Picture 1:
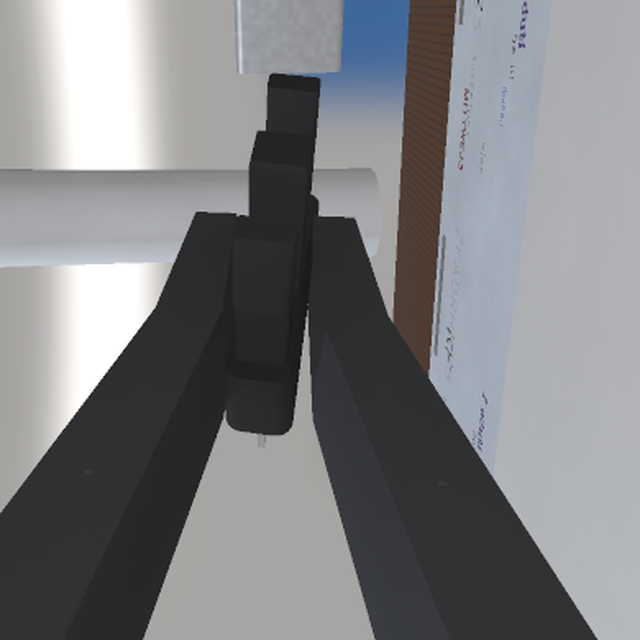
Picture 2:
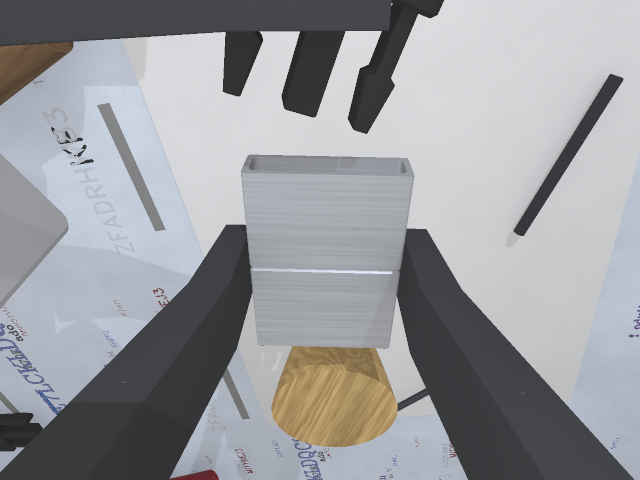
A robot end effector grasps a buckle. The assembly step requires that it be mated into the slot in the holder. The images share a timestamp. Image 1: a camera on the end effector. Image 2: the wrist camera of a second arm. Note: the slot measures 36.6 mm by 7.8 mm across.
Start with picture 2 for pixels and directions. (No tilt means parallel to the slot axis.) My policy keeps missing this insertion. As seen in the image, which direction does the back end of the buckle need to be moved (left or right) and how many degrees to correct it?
Left, 18 degrees
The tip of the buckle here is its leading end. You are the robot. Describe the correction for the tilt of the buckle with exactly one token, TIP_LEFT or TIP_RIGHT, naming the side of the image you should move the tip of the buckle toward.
TIP_RIGHT
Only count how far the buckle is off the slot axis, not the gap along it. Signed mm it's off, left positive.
6.9 mm
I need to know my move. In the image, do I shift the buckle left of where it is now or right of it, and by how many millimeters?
Right of it, 6.9 mm
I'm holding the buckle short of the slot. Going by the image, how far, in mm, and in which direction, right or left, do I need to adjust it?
6.9 mm, right
